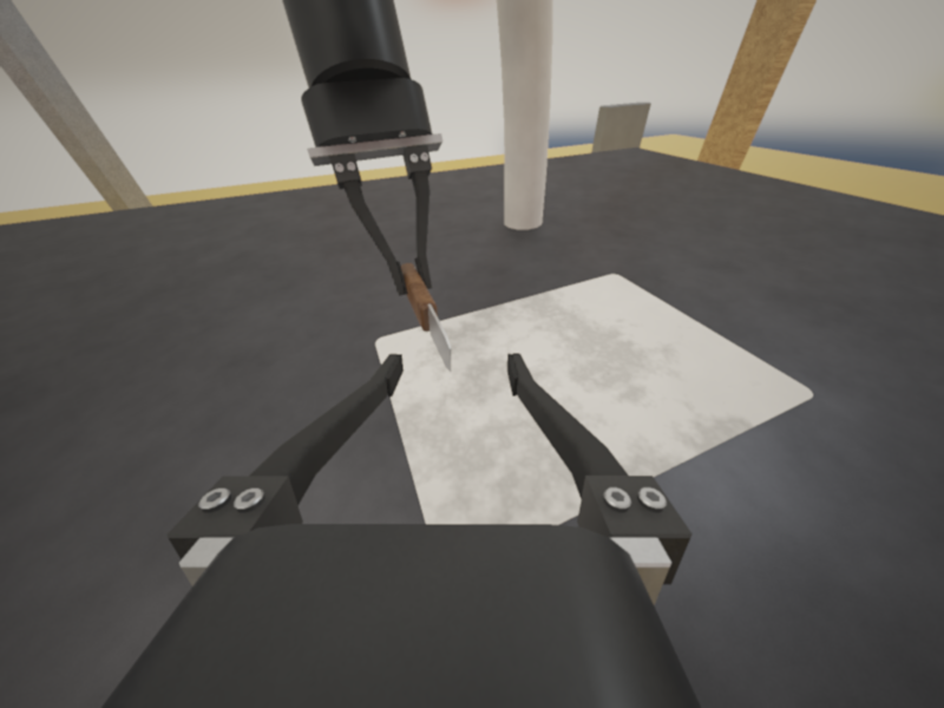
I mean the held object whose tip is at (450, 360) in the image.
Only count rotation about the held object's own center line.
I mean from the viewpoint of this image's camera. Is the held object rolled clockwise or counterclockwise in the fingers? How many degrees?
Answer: Clockwise, 4.6 deg
